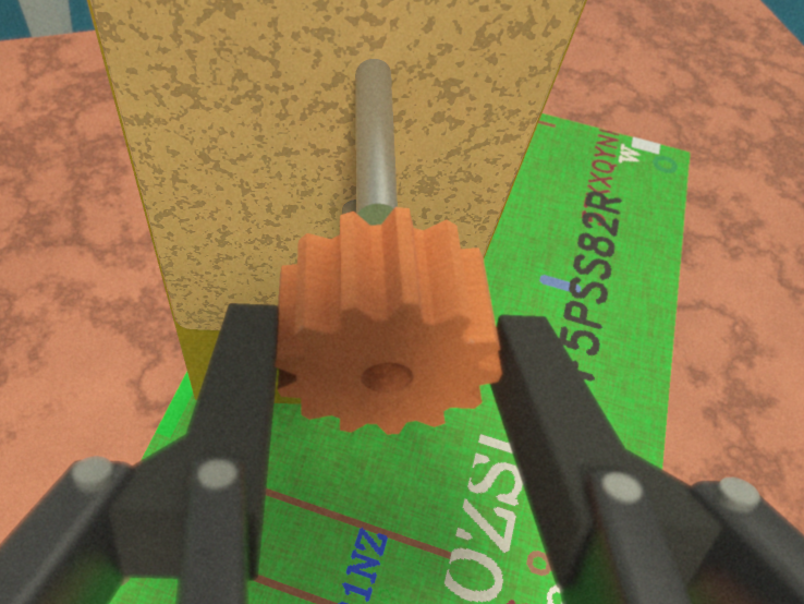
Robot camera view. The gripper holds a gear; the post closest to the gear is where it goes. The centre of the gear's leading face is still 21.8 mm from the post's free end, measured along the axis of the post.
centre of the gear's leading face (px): (381, 286)
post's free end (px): (377, 218)
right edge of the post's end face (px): (398, 217)
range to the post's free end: 15.1 cm
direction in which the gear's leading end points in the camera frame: [0.00, -0.81, 0.58]
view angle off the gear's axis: 48 degrees
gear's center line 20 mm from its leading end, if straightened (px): (384, 374)

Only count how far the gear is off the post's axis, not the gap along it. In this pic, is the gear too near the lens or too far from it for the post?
Too near

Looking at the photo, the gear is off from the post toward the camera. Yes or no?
Yes

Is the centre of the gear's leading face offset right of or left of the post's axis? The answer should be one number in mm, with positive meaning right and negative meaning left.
+1

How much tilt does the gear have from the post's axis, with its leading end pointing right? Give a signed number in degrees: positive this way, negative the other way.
-1

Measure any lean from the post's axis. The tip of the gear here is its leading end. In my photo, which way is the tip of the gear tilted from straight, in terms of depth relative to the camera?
Away from the camera

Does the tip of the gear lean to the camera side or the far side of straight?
It leans to the far side, by 6°.
